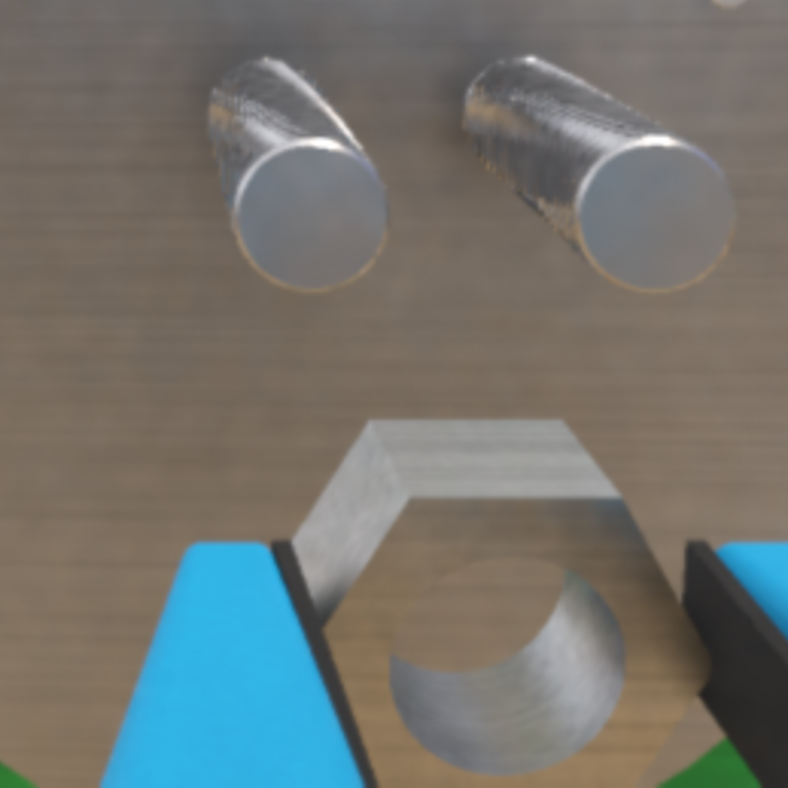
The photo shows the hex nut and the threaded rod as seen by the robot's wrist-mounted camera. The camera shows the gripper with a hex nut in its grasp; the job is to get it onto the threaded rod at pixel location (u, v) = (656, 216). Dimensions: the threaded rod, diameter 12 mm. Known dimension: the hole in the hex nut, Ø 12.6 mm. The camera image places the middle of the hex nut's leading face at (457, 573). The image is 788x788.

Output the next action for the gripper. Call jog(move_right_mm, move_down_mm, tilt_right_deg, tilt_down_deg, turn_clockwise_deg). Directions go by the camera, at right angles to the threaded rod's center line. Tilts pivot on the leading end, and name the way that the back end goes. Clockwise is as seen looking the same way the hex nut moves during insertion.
jog(19.1, -15.2, -5, -5, 0)
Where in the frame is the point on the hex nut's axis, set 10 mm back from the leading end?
(506, 665)
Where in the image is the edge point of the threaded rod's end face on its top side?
(658, 139)
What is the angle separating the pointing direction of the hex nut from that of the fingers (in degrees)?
0 degrees
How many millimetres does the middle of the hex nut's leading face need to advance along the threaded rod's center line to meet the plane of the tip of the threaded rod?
29 mm
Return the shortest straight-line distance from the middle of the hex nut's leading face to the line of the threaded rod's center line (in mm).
24 mm
